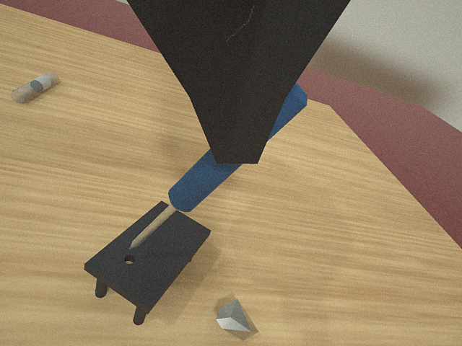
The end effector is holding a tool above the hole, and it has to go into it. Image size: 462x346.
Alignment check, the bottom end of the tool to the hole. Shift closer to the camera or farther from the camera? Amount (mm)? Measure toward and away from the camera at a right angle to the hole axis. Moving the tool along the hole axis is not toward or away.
farther, 0.2 mm

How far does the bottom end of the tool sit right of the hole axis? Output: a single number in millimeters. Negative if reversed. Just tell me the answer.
-0.8

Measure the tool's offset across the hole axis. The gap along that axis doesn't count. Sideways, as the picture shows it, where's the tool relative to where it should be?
Too far left

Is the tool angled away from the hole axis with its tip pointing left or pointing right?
left

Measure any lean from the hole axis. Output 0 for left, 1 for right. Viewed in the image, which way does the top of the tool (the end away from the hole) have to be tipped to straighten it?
0

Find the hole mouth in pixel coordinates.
(129, 259)

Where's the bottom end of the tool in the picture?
(129, 248)

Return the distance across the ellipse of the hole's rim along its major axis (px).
11 px

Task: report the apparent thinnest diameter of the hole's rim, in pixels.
8 px

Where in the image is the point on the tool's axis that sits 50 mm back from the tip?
(205, 176)

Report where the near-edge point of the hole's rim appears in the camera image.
(128, 263)

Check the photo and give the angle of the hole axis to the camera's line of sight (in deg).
36.1 degrees

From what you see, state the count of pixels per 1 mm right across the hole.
2.4

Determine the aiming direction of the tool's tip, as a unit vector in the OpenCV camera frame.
[-0.67, 0.62, 0.41]

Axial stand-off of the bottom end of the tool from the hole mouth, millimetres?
7.4 mm

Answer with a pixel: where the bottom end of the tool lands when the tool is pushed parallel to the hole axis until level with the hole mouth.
(127, 259)
